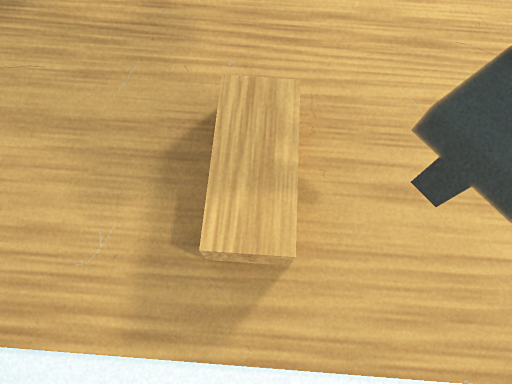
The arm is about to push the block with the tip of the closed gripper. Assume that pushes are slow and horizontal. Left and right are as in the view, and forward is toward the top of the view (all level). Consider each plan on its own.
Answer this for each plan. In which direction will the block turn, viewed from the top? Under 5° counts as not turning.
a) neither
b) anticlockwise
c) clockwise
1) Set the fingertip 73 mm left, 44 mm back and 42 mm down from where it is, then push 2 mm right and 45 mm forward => a
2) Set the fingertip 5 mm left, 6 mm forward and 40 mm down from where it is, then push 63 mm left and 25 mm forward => a
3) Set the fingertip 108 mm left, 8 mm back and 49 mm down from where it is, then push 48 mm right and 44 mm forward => b
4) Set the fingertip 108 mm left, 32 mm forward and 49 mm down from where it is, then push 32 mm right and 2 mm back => a
